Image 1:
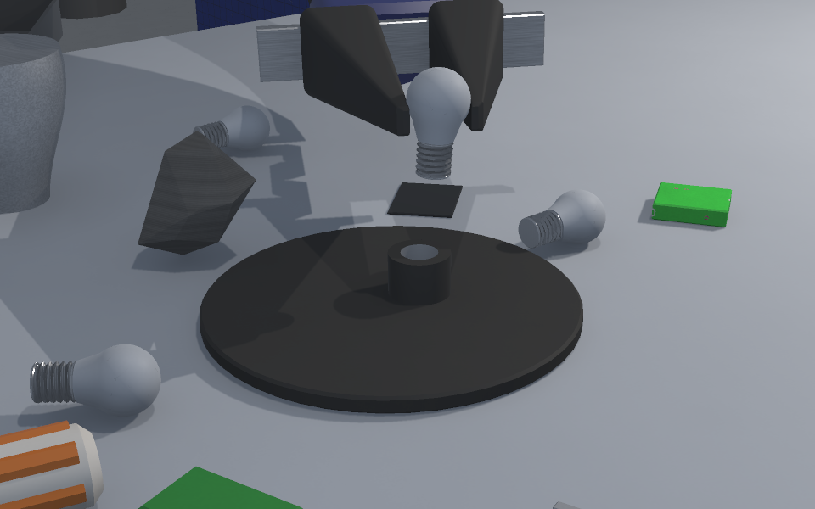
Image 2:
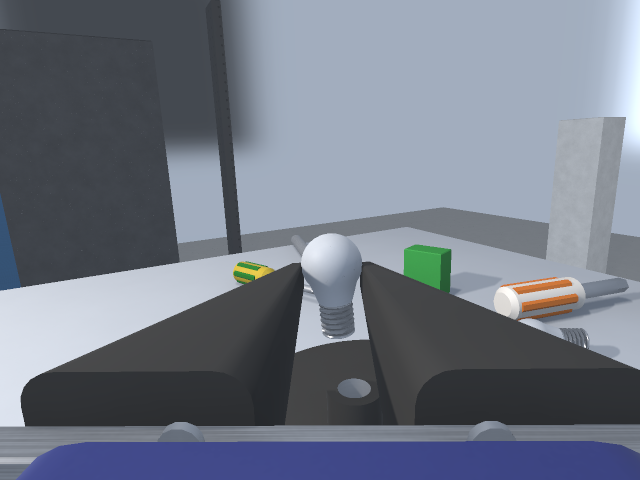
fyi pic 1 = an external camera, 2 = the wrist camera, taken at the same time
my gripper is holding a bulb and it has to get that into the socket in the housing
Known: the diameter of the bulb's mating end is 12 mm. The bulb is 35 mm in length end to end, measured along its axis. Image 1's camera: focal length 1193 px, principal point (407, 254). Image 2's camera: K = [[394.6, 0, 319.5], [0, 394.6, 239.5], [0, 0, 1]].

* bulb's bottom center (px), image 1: (432, 174)
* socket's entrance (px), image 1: (419, 252)
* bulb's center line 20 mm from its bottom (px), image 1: (437, 115)
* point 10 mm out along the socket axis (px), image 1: (419, 224)
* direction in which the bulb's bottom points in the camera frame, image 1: [-0.06, 0.92, 0.40]
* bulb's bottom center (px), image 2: (338, 331)
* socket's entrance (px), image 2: (354, 388)
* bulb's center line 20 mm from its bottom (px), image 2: (333, 278)
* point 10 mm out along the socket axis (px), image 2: (353, 364)
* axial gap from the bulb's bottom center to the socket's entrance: 2.55 cm
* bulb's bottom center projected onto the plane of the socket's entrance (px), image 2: (340, 395)
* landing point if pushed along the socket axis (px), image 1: (432, 245)
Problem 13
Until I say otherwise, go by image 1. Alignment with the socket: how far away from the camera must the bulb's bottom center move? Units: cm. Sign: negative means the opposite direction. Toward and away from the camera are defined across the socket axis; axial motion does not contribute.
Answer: -0.53
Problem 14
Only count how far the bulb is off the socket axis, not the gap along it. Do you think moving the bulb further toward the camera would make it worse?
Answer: No
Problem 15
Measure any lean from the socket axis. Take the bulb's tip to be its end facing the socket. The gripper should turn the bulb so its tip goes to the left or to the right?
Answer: So the tip goes to the right.
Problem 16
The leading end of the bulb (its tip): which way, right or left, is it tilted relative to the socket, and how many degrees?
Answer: Left, 3.9°
